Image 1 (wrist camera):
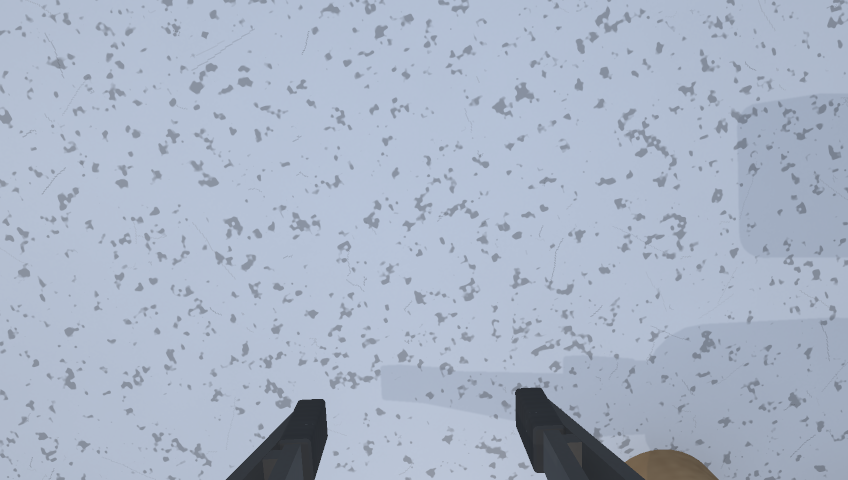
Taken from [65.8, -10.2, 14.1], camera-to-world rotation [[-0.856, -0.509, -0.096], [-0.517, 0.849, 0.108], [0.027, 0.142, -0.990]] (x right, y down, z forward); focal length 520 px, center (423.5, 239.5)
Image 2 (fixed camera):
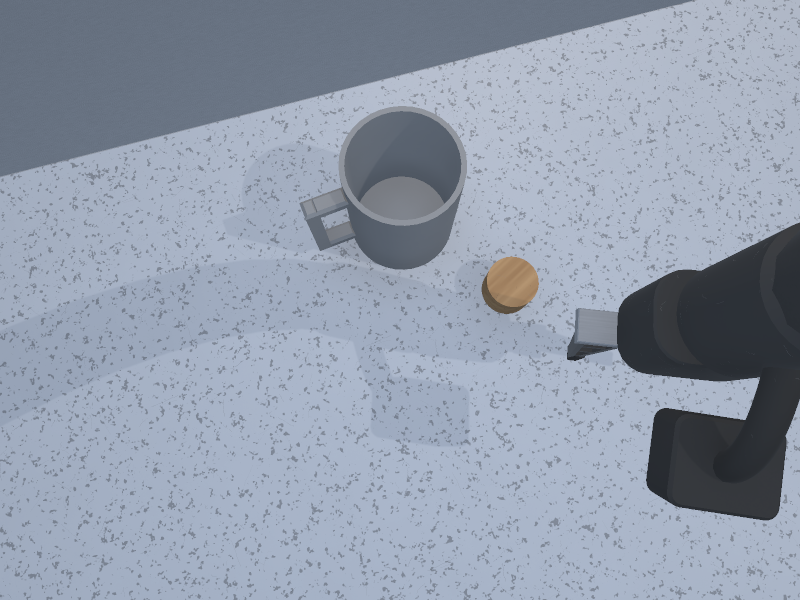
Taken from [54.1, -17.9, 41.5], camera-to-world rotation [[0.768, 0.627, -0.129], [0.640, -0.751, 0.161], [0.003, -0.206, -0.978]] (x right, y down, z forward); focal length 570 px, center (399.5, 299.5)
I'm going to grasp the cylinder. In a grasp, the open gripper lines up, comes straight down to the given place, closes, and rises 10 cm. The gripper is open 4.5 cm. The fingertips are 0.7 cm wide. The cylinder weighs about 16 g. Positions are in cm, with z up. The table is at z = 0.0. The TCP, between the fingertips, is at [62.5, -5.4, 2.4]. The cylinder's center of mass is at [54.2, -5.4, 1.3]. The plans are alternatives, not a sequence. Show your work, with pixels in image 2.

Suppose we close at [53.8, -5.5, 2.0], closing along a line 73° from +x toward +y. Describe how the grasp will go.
Open fingertips: [480, 297] and [532, 264]
Their height above the table: 2.0 cm
Way in: clear.
The fingers overlap it by 0.6 cm from their tips.
Width at the pads: 3.5 cm
Once gripped, the pads press on it head-on.
Weight: about 16 g
Center of mass: [509, 285], 0.3 cm horizontally from the middle of where it's gripped
The pads can hold that.
Answer: It's held firmly, and lifts cleanly.

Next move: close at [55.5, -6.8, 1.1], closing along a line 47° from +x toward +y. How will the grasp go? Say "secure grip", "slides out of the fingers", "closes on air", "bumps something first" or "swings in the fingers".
Open fingertips: [481, 315] and [542, 307]
Their height above the table: 1.1 cm
Way in: clear.
The fingers overlap it by 1.5 cm from their tips.
They meet a corner or a slope.
That's too steep for friction to hold.
Answer: slides out of the fingers

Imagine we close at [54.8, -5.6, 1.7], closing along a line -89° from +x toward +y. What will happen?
Open fingertips: [497, 315] and [534, 268]
Their height above the table: 1.7 cm
Way in: clear.
The fingers overlap it by 0.9 cm from their tips.
Width at the pads: 3.5 cm
Once gripped, the pads press on it about 5° from head-on.
Weight: about 16 g
Center of mass: [509, 285], 0.6 cm horizontally from the middle of where it's gripped
The pads can hold that.
Answer: It's held firmly, and lifts cleanly.

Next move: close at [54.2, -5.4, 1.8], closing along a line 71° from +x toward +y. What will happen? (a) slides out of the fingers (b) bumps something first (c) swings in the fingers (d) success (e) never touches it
Open fingertips: [484, 299] and [536, 268]
Their height above the table: 1.8 cm
Way in: clear.
The fingers overlap it by 0.8 cm from their tips.
Width at the pads: 3.5 cm
Once gripped, the pads press on it head-on.
Weight: about 16 g
Center of mass: [509, 285], 0.0 cm horizontally from the middle of where it's gripped
The pads can hold that.
Answer: d
